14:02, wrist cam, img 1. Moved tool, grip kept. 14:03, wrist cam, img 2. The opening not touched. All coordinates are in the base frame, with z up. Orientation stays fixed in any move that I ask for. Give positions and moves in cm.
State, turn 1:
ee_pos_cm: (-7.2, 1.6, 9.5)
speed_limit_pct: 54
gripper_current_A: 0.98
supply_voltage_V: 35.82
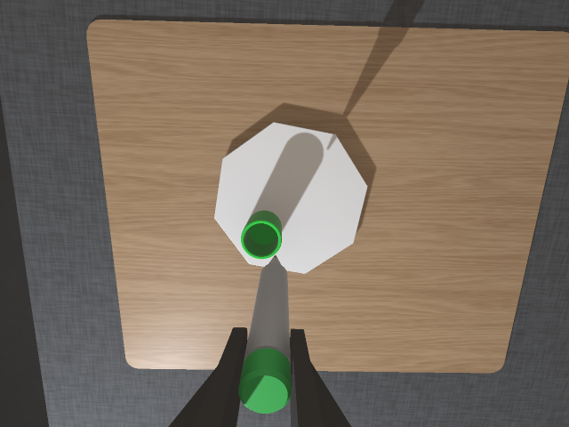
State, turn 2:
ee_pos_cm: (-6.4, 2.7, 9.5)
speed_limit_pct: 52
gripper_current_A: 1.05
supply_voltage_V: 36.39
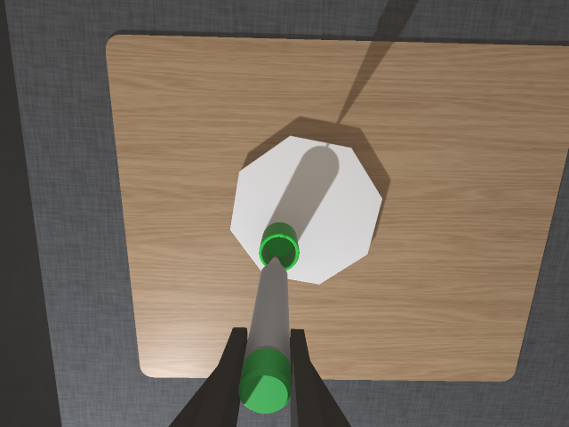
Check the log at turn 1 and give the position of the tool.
(-7.2, 1.6, 9.5)
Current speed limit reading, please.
52%
